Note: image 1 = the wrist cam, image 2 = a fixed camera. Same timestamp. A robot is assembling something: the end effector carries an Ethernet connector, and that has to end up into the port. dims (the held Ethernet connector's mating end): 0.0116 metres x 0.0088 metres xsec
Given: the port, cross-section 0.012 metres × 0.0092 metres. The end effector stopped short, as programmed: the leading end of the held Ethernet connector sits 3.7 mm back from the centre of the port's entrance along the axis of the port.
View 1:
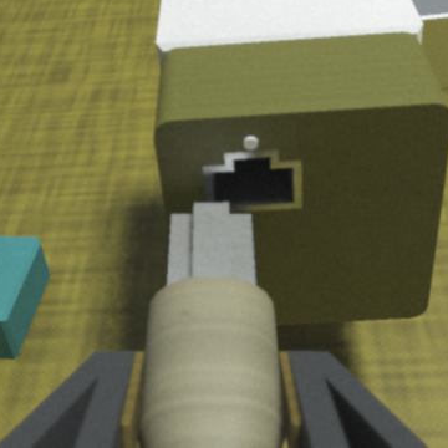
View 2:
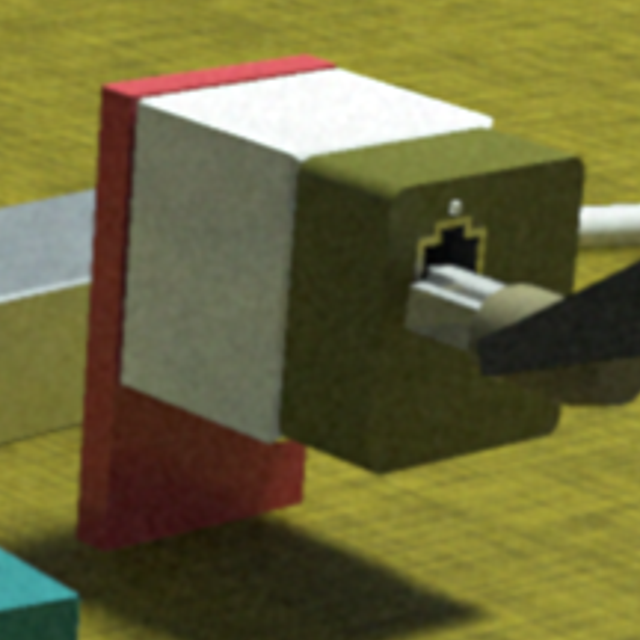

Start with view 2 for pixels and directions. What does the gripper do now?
Turn the Ethernet connector 5° counterclockwise, as seen from its rear end. Shift the Ethernet connector 6 mm up in the image and 5 mm farther from the camera. Then push it straight in.
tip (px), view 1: (211, 228)
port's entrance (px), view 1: (253, 187)
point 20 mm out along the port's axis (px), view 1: (261, 292)
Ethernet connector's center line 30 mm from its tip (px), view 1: (211, 414)
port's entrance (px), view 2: (449, 262)
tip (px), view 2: (433, 303)
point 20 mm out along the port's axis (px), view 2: (545, 296)
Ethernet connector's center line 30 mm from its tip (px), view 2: (579, 356)
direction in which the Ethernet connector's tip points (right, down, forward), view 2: [-0.67, -0.33, 0.66]
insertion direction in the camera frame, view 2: [-0.67, -0.32, 0.67]
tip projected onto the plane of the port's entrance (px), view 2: (416, 296)
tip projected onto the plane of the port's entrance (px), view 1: (211, 211)
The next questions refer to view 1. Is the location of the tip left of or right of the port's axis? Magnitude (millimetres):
left, 6 mm
